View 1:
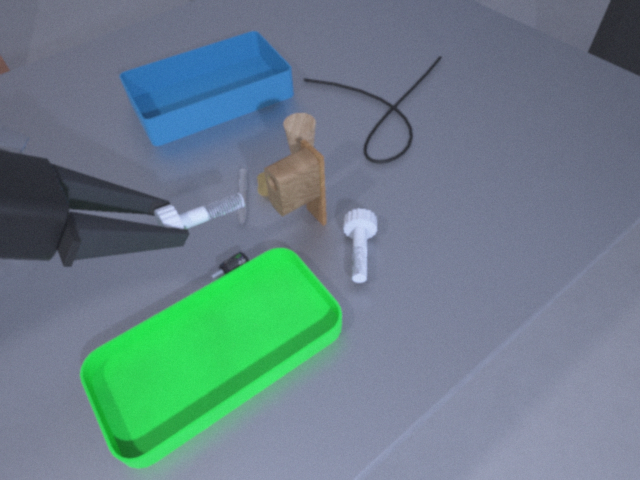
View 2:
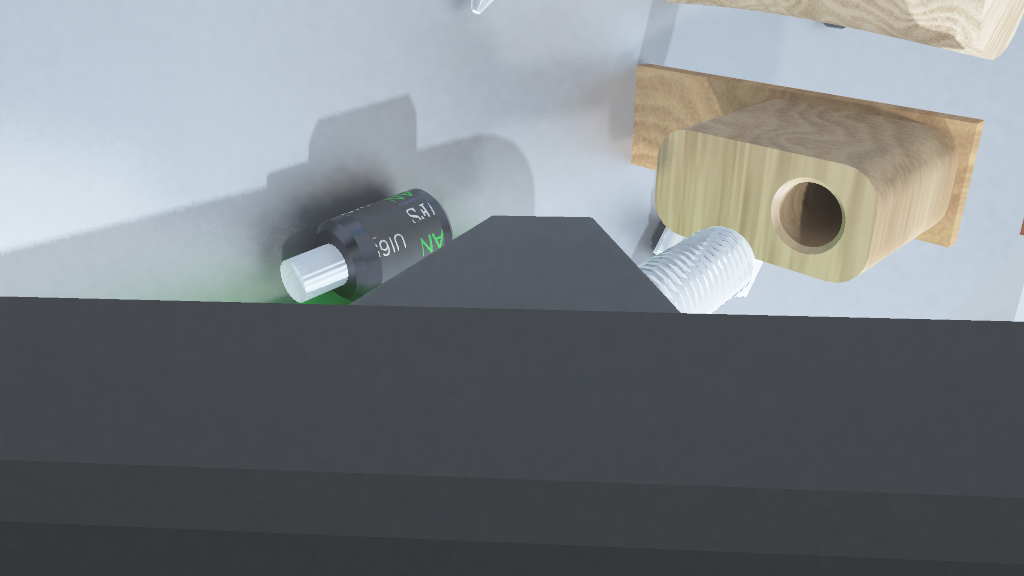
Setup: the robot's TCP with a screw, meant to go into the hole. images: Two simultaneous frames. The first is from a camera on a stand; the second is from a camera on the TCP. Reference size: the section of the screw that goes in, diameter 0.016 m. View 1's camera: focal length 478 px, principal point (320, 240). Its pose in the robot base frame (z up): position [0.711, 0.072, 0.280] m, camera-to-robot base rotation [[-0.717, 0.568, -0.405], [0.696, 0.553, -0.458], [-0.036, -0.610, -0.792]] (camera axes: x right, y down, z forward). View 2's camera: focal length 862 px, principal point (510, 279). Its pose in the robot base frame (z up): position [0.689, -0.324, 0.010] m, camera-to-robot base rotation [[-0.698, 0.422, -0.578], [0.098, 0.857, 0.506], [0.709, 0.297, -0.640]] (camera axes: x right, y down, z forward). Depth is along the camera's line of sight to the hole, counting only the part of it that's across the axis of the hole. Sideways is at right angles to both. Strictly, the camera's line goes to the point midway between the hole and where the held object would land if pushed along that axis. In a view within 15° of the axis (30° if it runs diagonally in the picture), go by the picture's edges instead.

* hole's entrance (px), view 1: (272, 183)
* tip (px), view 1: (241, 199)
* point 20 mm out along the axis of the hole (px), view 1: (256, 192)
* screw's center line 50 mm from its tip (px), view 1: (195, 217)
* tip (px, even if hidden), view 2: (721, 260)
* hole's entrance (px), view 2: (806, 216)
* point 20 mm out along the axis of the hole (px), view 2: (764, 238)
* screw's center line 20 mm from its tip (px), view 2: (678, 287)
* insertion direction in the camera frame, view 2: [0.70, -0.30, 0.64]
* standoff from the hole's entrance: 38 mm
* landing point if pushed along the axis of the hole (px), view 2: (806, 216)
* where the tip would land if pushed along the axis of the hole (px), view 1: (272, 183)
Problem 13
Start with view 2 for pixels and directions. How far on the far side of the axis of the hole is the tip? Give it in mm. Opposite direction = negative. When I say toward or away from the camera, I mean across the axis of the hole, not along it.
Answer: 0
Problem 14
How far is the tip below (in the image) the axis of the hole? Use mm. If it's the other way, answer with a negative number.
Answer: 0
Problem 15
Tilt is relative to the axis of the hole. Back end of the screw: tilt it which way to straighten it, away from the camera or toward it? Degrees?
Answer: Away from the camera, 7.7°
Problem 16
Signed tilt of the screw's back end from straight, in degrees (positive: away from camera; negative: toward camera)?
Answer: -7.7°
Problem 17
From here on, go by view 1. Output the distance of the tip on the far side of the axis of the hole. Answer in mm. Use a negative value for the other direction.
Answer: 0
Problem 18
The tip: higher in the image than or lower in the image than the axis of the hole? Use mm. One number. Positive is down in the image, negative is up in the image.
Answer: 0
